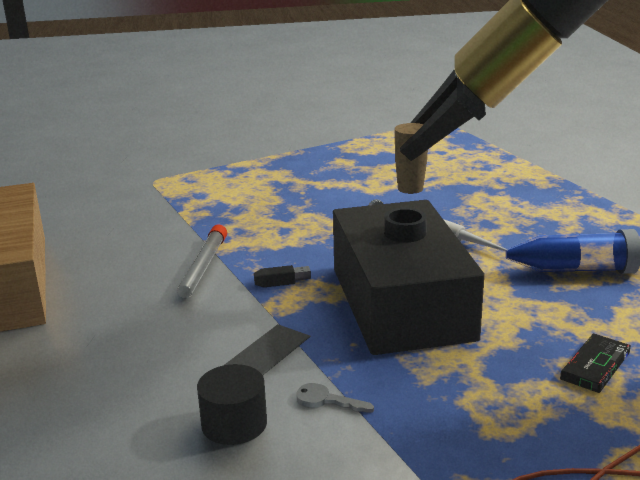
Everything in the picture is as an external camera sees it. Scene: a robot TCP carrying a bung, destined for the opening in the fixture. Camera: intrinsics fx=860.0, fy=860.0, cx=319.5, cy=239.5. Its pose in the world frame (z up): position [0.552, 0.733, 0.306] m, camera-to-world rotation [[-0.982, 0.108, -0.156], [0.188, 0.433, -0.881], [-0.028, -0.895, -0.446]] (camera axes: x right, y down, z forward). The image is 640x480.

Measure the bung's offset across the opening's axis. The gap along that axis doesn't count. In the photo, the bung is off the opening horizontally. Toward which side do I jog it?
The left side
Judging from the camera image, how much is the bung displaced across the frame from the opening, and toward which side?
3.0 mm toward the right
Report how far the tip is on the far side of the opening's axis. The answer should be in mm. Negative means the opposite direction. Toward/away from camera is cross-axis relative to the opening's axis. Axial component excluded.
2.7
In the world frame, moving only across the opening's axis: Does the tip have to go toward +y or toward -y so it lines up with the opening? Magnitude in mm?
1.7 mm +y
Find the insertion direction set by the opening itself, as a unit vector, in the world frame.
[0.00, 0.00, -1.00]
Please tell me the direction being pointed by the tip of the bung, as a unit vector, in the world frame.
[0.00, 0.01, -1.00]
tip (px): [410, 188]
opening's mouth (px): [405, 216]
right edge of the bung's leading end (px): [423, 189]
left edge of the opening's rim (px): [389, 215]
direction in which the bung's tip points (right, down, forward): [0.03, 0.90, 0.43]
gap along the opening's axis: 19.0 mm
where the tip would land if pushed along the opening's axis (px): [409, 214]
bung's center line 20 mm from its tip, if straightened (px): [411, 161]
